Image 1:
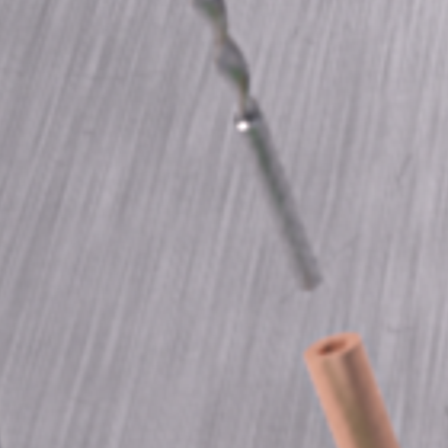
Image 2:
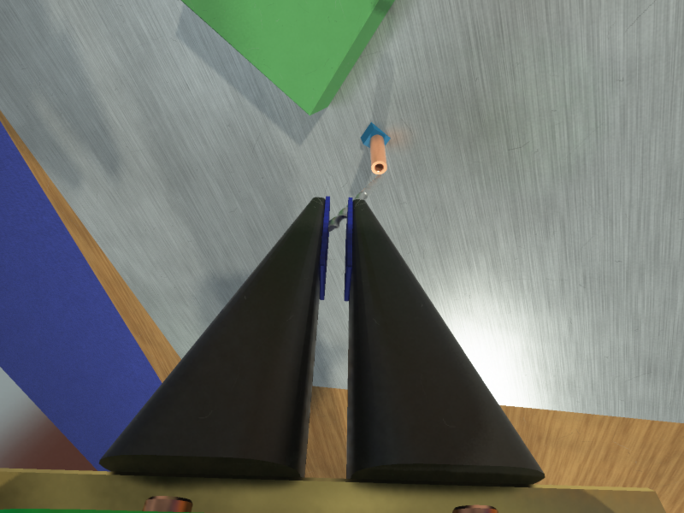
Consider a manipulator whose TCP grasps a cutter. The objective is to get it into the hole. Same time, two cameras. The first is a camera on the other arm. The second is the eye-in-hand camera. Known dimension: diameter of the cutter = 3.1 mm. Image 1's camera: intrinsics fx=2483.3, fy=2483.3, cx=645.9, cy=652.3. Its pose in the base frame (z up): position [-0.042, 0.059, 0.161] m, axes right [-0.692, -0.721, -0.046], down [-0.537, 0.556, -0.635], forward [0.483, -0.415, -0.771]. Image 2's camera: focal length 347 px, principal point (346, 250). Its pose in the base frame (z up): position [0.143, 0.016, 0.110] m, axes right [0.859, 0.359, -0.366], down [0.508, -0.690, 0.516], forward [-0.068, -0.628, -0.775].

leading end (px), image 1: (308, 282)
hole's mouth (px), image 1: (332, 346)
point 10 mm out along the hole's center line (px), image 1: (301, 260)
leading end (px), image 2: (380, 178)
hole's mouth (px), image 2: (379, 167)
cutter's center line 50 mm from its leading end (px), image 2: (335, 223)
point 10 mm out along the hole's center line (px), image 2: (380, 182)
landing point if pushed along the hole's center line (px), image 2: (379, 167)
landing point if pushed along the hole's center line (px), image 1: (332, 346)
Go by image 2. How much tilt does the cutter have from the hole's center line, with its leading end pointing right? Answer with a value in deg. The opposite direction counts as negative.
15.0
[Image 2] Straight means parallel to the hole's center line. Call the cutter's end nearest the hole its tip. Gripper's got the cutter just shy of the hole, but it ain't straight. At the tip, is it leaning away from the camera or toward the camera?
Away
